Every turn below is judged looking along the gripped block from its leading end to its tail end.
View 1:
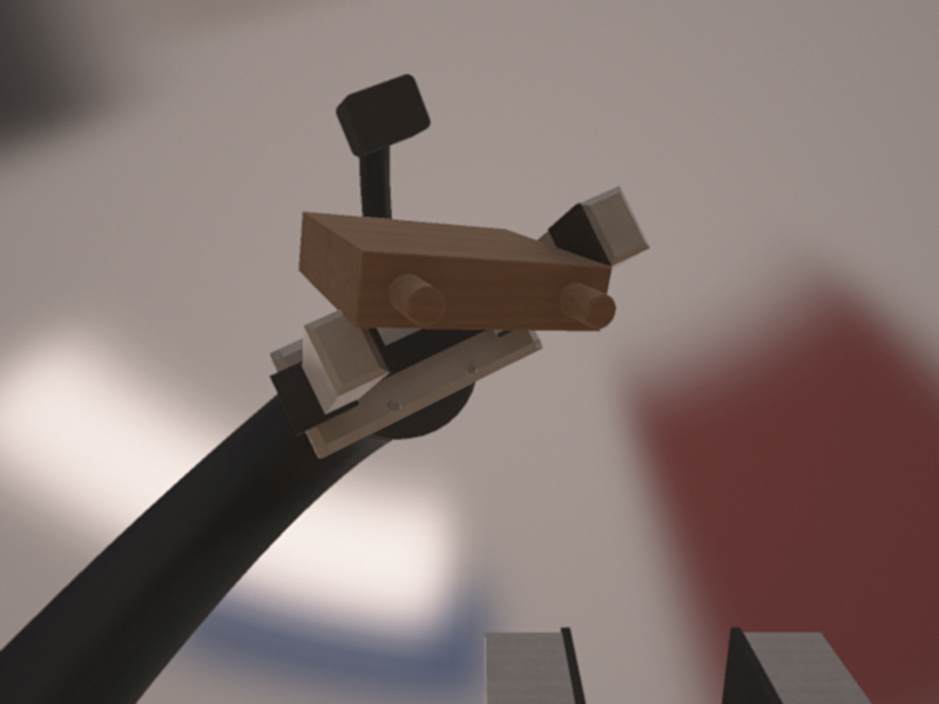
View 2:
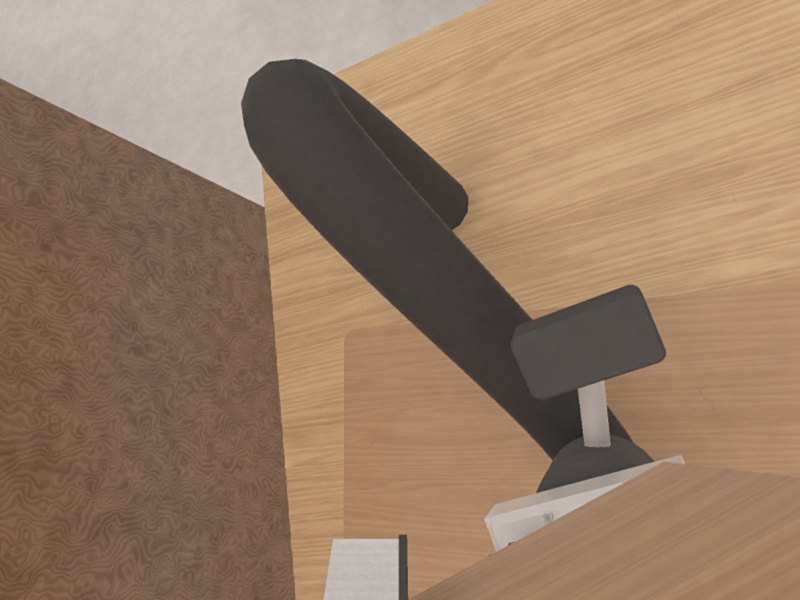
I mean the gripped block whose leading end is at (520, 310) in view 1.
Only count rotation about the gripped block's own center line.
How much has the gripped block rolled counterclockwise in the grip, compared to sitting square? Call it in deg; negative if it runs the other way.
-26.5
